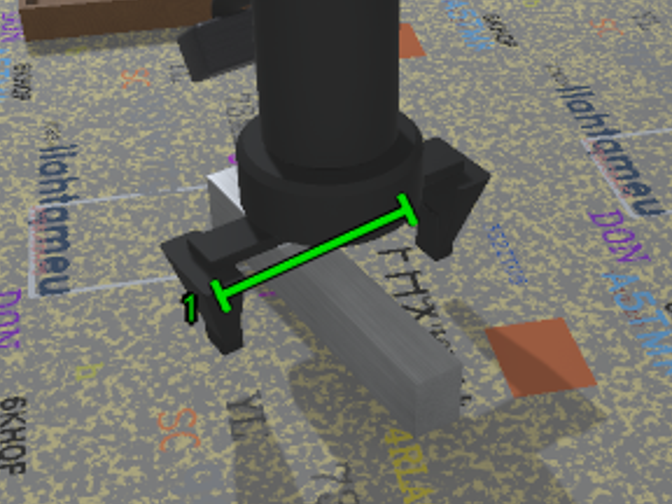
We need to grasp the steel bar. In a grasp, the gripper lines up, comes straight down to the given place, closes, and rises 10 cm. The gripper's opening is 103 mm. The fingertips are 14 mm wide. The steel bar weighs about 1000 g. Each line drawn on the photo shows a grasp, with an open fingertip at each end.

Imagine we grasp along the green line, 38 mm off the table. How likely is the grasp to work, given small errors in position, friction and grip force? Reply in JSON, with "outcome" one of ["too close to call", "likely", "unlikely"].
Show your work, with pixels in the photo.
Open fingertips: [220, 295] and [407, 209]
Way in: clear.
Between the pads: nothing. They close 7 mm short of it.
Answer: {"outcome": "unlikely"}
